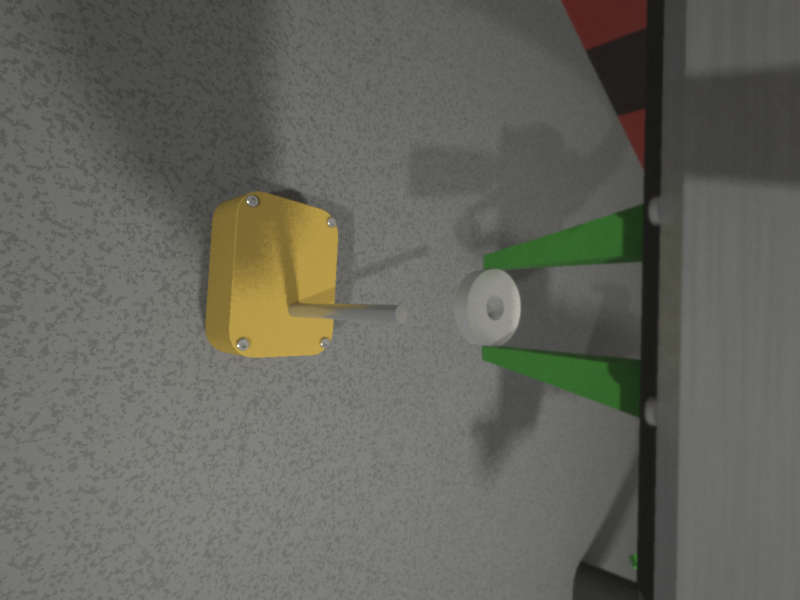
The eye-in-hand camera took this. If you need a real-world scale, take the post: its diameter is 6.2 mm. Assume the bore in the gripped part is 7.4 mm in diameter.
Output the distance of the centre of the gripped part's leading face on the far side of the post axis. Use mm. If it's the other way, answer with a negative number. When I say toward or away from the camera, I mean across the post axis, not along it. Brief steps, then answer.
Leading end at (480, 307), post at (401, 314)
Gap along the axis ≈ 28.7 mm
Pushed straight on, it lands at (407, 306)
Its miss has a component of 5.9 px away from the camera
Scale that way ≈ 1.9 px/mm
Offset = 5.9 / 1.9 = 3.1 mm
So: 3.1
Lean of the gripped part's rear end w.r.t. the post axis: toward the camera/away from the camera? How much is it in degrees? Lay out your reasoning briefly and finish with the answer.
Leading end at (480, 307)
10 mm back along its center line: (507, 307)
If it were straight, that would be at (512, 308)
The difference has a component of 3.9 px toward the camera
At about 1.61 px/mm, that's 3.9 / 1.61 = 2.4 mm
Its rear end leans asin(2.4 / 10) = 14° that way, so its leading end points away from the camera
So: toward, 14 degrees
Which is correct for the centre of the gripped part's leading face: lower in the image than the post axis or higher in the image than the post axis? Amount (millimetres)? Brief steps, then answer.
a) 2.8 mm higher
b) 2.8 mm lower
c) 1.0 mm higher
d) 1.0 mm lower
Leading end at (480, 307), post at (401, 314)
Gap along the axis ≈ 28.7 mm
Pushed straight on, it lands at (407, 306)
Its miss has a component of 8.2 px up in the image
Scale that way ≈ 2.93 px/mm
Offset = 8.2 / 2.93 = 2.8 mm
So: a
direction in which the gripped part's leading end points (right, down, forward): [-0.58, -0.01, 0.82]
